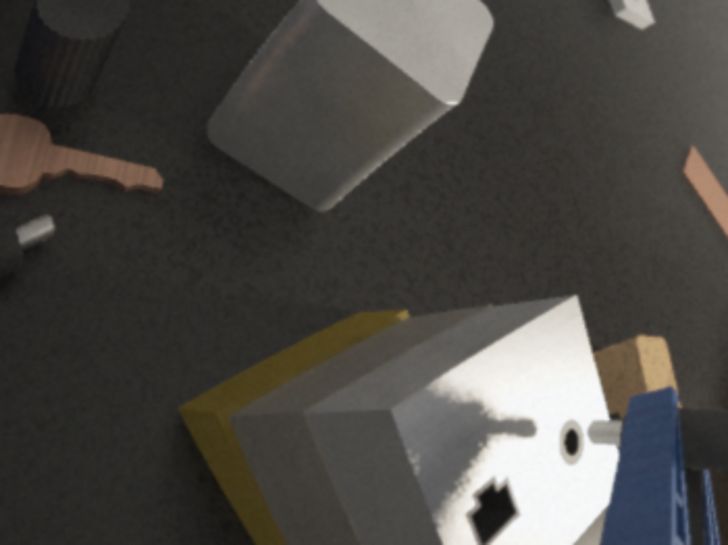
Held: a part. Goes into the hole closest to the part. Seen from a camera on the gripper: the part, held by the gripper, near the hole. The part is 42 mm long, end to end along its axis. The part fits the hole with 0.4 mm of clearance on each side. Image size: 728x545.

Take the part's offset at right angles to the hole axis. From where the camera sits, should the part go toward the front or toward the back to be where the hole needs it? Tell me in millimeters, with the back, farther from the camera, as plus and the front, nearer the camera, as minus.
+2.8 mm

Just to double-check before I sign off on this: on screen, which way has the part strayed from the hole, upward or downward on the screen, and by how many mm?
Upward, 2.3 mm

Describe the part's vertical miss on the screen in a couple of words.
Too far up

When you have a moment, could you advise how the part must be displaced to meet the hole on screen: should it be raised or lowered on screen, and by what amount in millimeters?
Lowered, 2.3 mm

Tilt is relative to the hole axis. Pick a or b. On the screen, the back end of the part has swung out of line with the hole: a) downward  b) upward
a

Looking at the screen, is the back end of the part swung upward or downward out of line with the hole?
downward

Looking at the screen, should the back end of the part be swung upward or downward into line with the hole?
upward
